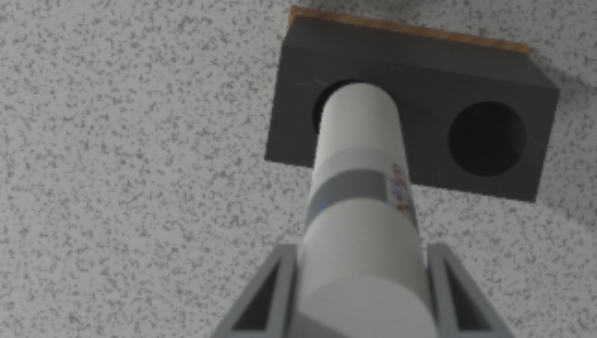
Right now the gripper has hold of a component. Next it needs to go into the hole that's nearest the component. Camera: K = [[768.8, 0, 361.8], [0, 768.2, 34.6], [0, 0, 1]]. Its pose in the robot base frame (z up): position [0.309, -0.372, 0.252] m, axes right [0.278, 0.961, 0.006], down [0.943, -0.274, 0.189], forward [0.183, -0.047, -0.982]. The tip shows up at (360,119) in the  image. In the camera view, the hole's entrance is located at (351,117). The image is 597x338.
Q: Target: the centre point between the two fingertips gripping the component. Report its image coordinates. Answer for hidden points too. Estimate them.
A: (362,292)

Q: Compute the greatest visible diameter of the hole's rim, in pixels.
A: 79

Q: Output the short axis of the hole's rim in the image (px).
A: 76

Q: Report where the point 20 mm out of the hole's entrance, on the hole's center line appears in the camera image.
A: (351,141)

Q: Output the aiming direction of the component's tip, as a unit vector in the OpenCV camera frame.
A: [-0.01, -0.19, 0.98]

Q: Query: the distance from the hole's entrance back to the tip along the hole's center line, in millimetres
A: 3

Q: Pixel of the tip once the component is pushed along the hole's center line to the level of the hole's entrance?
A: (360,116)

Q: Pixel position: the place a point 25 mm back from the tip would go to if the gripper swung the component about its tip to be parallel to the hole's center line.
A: (360,151)

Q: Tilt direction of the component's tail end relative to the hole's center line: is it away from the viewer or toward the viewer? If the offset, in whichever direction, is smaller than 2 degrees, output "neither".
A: neither

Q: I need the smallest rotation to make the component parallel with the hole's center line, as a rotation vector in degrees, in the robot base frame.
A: [0, 0, 0]

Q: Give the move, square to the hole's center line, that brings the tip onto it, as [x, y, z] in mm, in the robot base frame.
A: [-0.4, -2.3, 0.0]

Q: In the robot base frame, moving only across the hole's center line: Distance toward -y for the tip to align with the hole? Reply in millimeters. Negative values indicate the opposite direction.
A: 2
